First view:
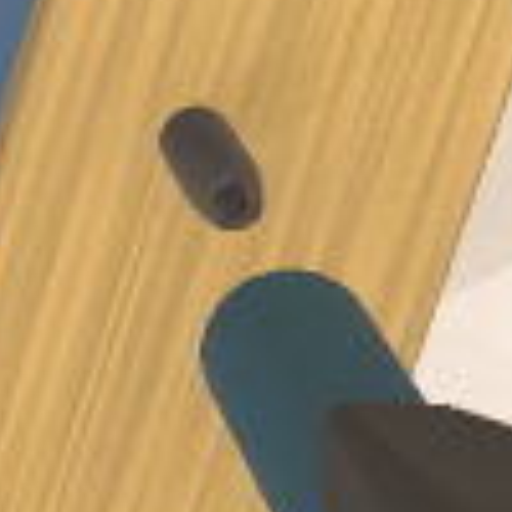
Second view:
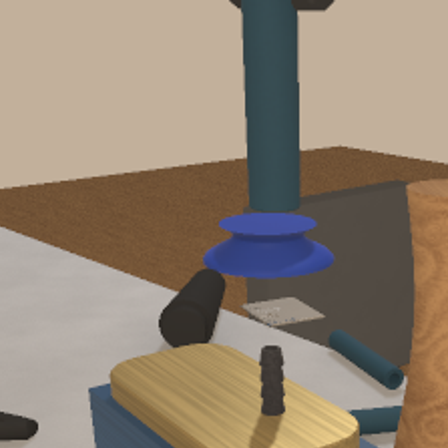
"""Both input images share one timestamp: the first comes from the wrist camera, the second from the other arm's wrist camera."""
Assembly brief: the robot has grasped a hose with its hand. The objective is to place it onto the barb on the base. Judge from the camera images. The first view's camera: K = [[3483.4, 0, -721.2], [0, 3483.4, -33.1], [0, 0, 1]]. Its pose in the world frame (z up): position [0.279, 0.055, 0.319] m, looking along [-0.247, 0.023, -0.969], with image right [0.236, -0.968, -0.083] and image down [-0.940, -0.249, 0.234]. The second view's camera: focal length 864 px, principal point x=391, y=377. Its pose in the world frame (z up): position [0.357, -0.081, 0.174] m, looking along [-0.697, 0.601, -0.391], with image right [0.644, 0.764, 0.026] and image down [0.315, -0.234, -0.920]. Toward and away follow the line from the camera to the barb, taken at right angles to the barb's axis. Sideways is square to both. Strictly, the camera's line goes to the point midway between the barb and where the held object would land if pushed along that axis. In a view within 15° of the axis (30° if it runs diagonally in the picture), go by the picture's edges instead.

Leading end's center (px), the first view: x=286, y=349
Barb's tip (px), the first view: x=233, y=202
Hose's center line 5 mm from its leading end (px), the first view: x=306, y=382
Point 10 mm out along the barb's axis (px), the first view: x=265, y=254
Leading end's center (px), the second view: x=275, y=207
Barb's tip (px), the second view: x=271, y=348
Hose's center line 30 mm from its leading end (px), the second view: x=270, y=25
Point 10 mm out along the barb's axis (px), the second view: x=269, y=297
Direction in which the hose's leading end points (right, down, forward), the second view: [-0.03, 0.92, 0.39]
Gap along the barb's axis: 26.4 mm
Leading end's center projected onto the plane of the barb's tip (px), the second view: x=278, y=345
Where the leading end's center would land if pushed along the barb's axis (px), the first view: x=200, y=200
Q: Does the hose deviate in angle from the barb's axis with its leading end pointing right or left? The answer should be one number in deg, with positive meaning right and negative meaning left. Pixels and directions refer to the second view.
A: 0
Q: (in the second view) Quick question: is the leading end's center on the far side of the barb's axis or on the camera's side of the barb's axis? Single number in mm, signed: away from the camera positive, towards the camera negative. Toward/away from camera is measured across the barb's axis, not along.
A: 1.4
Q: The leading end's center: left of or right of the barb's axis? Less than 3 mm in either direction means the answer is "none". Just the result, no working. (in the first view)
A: none
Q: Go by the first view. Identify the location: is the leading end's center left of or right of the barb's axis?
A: Left
